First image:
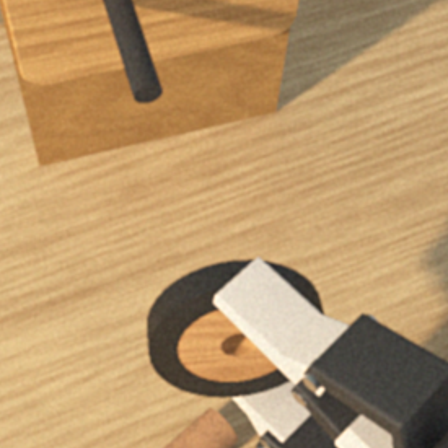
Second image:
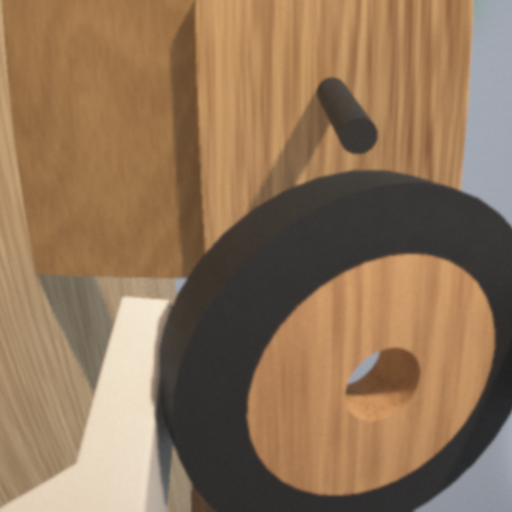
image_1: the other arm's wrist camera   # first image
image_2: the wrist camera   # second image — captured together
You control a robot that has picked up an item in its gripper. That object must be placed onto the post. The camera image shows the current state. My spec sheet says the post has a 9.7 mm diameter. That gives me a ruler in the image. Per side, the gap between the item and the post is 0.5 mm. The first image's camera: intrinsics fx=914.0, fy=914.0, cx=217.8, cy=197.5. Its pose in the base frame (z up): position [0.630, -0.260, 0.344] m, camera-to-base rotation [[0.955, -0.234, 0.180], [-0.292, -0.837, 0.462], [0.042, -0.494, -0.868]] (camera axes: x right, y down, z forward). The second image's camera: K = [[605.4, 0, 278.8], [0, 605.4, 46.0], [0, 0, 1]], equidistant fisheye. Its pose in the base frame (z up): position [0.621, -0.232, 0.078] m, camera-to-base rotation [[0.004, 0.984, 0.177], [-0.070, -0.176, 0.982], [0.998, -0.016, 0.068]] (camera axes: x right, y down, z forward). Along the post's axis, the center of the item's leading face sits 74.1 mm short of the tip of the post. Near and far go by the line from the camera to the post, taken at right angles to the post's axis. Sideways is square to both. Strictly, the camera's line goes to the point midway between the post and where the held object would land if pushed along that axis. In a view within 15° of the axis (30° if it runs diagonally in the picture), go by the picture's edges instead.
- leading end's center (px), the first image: [234, 317]
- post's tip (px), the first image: [148, 94]
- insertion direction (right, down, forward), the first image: [-0.29, -0.84, 0.46]
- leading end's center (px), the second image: [346, 352]
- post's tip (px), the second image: [358, 136]
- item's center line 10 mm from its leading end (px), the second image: [383, 385]
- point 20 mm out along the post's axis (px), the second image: [376, 165]
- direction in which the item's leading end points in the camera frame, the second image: [-0.36, 0.01, 0.93]
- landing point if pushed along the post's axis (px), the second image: [295, 162]
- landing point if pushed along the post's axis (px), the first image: [167, 118]
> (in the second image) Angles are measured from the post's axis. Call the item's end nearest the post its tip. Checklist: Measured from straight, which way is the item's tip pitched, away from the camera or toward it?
The tip is pitched 3° away from the camera.
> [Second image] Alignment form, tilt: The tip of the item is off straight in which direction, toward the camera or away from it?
The tip is off straight by 3° away from the camera.
